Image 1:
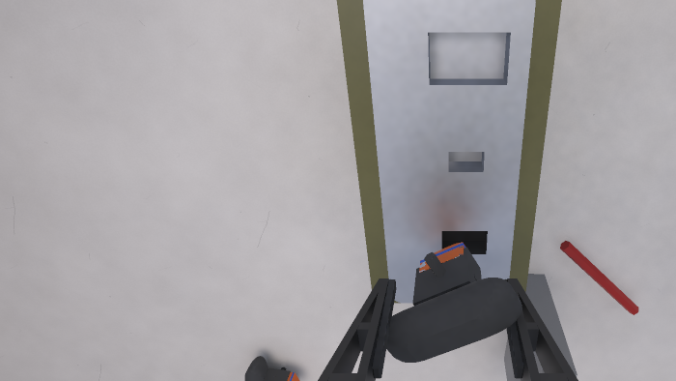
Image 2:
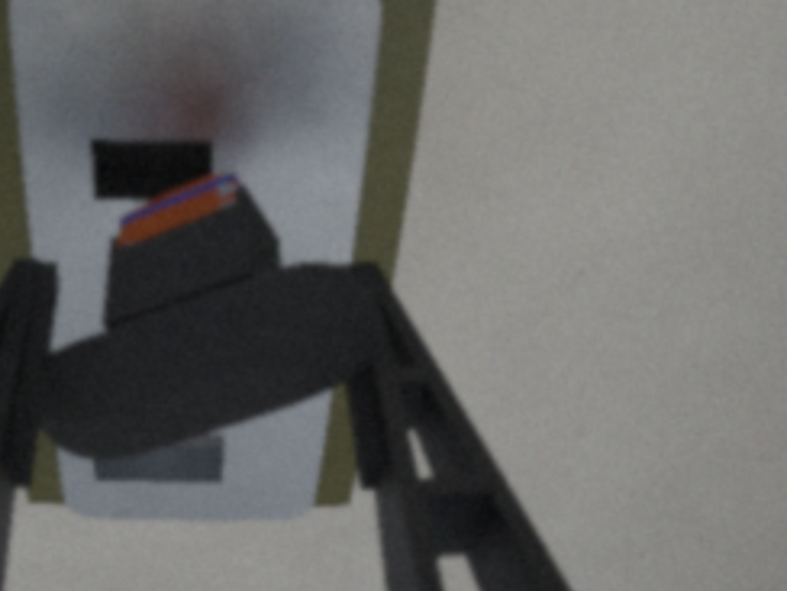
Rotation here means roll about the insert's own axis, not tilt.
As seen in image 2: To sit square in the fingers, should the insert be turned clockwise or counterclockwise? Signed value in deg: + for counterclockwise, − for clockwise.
-28
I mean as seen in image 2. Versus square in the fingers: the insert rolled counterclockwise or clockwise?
Counterclockwise
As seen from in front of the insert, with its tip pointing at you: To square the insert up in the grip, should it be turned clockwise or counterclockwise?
Counterclockwise
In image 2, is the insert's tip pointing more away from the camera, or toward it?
Away
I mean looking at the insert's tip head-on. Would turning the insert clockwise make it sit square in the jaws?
No
